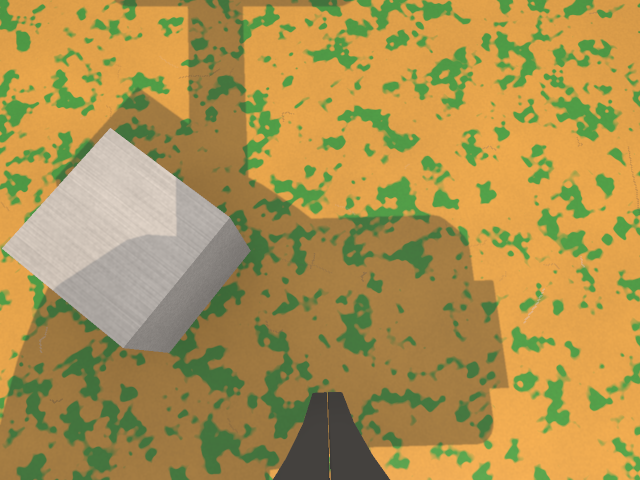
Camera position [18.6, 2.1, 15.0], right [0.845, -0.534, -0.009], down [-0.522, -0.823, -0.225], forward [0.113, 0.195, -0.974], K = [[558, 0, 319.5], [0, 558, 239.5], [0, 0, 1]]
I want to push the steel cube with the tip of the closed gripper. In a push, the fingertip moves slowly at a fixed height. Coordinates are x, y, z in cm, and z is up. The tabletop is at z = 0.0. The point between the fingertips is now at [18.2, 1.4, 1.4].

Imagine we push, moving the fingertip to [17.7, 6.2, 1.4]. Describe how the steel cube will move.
It slides, and turns counterclockwise by about 15° (seen from above).

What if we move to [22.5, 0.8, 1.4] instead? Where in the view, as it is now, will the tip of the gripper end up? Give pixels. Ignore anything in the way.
[492, 325]

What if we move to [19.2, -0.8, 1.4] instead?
[416, 460]

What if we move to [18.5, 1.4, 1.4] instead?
[337, 395]
